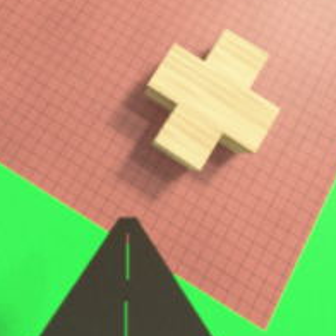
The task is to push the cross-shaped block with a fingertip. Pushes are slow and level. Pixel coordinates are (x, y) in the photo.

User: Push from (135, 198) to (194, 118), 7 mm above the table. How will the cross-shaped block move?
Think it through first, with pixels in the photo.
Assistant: In the photo, it goes mostly up.
The center of mass is at (207, 101).
The push's line passes through the center of mass.
Pushing up, through the center of mass, slides it with almost no turn.
Answer: It slides along with almost no turn.
